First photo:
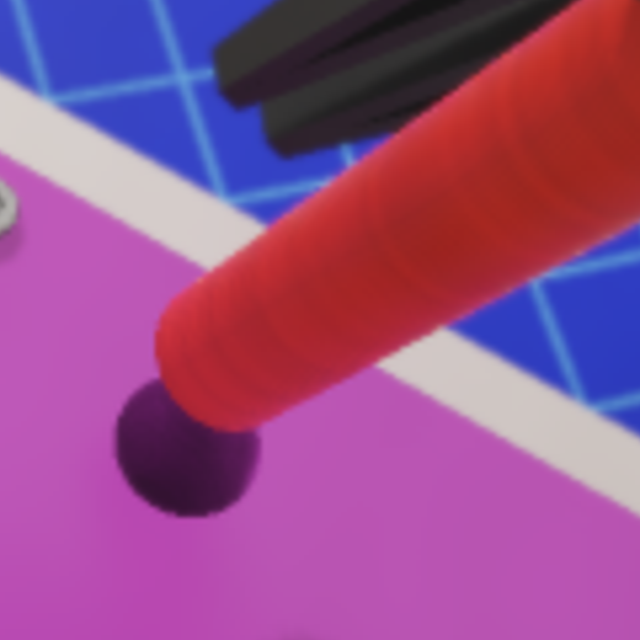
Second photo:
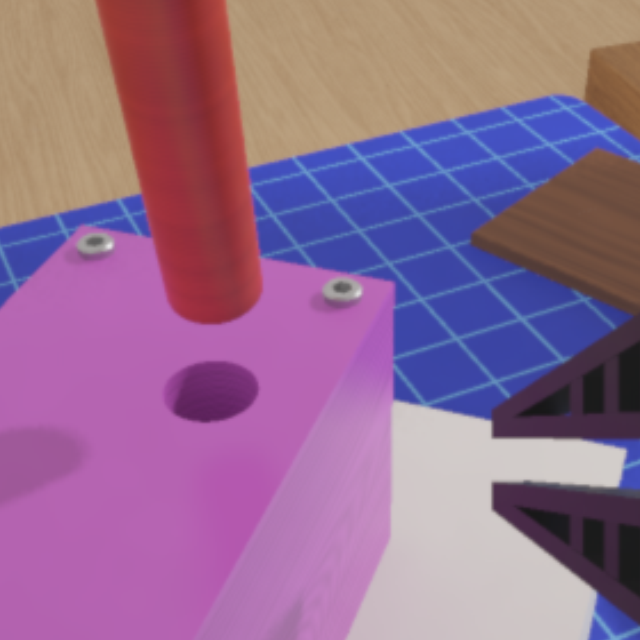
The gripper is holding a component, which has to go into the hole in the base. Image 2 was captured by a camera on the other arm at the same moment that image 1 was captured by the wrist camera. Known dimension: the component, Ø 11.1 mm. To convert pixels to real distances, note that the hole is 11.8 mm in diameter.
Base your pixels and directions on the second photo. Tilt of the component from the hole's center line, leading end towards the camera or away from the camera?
away
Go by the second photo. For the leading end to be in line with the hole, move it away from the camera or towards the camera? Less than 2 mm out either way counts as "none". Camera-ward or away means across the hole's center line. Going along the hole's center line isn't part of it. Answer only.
none
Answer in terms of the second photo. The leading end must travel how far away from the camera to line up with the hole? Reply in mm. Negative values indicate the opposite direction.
-0.5
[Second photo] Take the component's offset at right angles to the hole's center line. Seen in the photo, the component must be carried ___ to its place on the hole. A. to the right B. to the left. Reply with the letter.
B
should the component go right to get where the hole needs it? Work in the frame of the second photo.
no
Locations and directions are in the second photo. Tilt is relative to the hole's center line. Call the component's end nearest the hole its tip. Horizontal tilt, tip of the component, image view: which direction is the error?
Right
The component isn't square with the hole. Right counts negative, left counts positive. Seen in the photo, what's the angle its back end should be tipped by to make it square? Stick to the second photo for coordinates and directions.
-3°
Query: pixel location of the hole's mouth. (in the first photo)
[187, 444]
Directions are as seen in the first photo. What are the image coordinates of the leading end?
[219, 359]
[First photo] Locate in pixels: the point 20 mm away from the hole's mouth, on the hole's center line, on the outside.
[246, 354]
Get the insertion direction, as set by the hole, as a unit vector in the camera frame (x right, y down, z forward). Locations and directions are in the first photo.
[-0.16, 0.42, 0.89]
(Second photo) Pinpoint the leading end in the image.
[215, 292]
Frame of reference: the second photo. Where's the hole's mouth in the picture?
[210, 390]
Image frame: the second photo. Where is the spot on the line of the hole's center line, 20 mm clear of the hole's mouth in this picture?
[192, 250]
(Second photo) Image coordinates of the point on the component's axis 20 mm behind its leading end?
[190, 159]
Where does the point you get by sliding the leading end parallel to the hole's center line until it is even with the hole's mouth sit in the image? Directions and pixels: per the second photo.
[226, 386]
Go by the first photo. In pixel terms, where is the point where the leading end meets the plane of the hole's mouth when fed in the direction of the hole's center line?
[181, 420]
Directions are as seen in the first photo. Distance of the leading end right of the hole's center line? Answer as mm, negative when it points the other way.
-0.5
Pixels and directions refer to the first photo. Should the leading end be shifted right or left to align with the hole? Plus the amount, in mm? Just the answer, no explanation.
0.5 mm right
